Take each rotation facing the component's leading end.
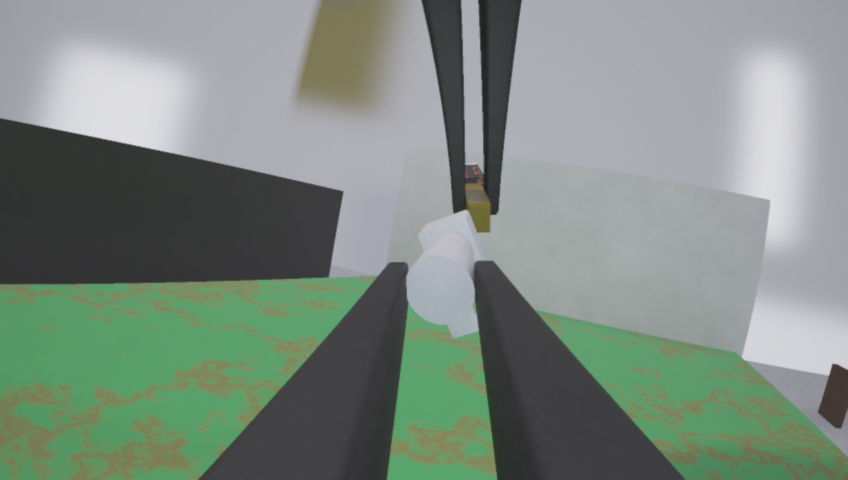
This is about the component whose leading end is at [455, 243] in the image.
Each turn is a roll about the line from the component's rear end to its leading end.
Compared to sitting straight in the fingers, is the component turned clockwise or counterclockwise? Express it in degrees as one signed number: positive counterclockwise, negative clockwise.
-20.7

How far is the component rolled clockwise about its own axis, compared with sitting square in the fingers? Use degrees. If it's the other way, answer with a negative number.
20.7

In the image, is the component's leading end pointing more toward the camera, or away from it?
away
